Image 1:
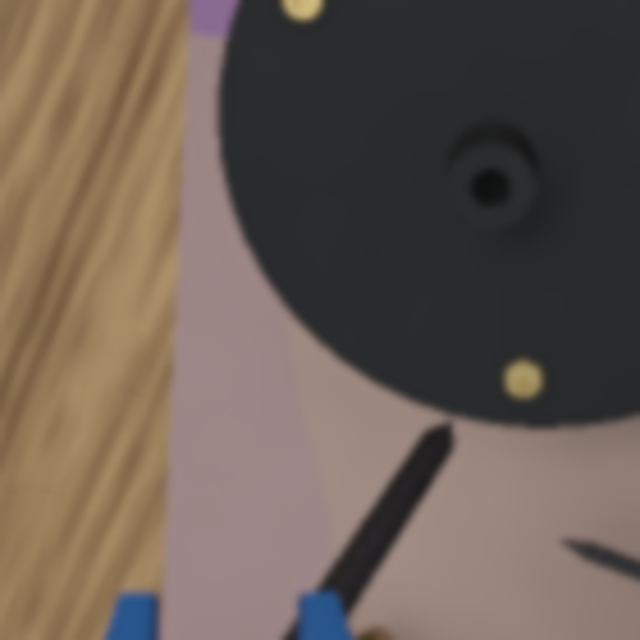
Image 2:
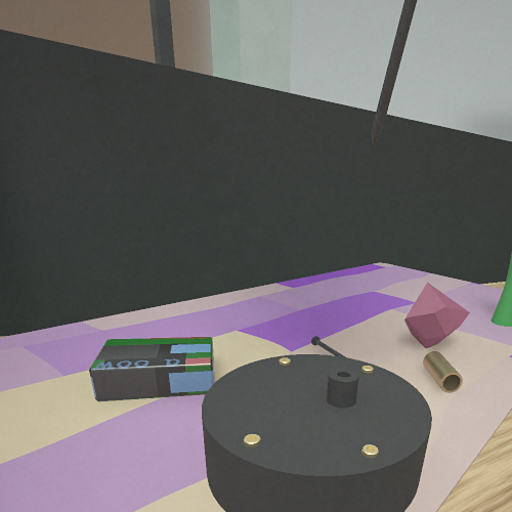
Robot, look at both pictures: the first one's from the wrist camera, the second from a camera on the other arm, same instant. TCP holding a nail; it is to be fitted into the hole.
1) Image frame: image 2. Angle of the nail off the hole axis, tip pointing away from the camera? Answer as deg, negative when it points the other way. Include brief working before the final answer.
If it were straight, the nail would be seen about 93° from end-on
It's seen about 87° from end-on
Its rear end leans 93 - 87 = 6° towards the camera, so its tip points away from the camera
Answer: 6
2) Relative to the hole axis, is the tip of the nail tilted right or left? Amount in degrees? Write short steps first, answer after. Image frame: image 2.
Tip at (372, 148)
30 mm back along its center line: (407, 14)
If it were straight, that would be at (385, 14)
The difference has a component of 21.0 px right
At about 4.0 px/mm, that's 21.0 / 4.0 = 5.2 mm
Its rear end leans asin(5.2 / 30) = 10° that way, so its tip points left
Answer: Left, 10 degrees
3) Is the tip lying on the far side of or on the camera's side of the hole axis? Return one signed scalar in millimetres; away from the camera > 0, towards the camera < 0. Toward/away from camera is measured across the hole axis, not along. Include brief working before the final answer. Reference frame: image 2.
Image 2: tip at (372, 148), hole at (343, 373)
Image 1: tip at (450, 423), hole at (491, 189)
Let g be the gap along the axis, d the offset away from image 2's camera, and s the offset to the right in image 2
s ≈ 1.9 mm
In image 2 it looks 64.9 mm out along the axis: 0.89 g + 0.45 d = 64.9
In image 1 it looks 20.0 mm out along the axis: 0.28 g + 0.83 d + 0.48 s = 20.0
Solving: g = 73.9 mm, d = -1.9 mm
Answer: -1.9
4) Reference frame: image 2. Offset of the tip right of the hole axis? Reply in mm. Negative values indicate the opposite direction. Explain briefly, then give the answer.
Tip at (372, 148), hole at (343, 373)
Gap along the axis ≈ 73.5 mm
Pushed straight in, it lands at (348, 376)
Its miss has a component of 5.3 px right
Scale that way ≈ 2.71 px/mm
Offset = 5.3 / 2.71 = 2.0 mm
Answer: 2.0
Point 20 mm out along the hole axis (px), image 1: (489, 239)
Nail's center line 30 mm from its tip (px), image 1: (346, 581)
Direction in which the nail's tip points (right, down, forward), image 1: [0.35, -0.32, 0.88]
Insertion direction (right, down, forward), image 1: [0.15, -0.35, 0.93]
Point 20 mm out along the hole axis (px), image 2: (348, 322)
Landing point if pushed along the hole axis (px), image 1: (469, 183)
